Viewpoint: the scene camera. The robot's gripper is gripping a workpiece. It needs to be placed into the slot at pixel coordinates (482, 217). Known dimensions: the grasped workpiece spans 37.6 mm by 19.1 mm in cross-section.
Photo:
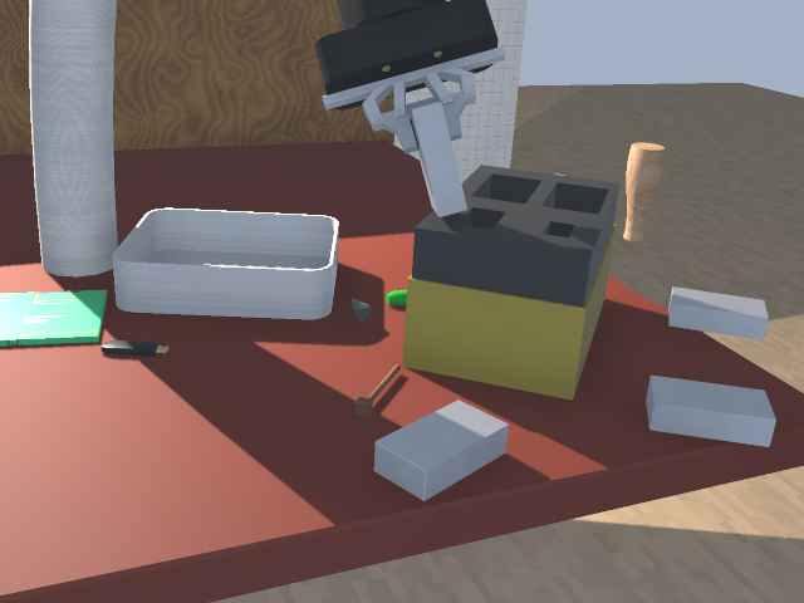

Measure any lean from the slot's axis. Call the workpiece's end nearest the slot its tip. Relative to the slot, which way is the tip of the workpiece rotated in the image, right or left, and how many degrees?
Right, 18 degrees
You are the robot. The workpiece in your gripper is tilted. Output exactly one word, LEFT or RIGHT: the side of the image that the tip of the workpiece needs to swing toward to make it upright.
LEFT
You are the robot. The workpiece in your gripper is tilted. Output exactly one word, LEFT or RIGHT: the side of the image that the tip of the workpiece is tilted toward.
RIGHT
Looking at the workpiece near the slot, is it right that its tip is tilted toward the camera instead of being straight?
Yes
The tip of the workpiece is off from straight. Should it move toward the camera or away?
away
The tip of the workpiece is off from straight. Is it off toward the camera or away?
toward
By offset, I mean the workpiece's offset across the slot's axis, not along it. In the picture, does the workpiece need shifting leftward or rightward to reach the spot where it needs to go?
It needs shifting rightward.
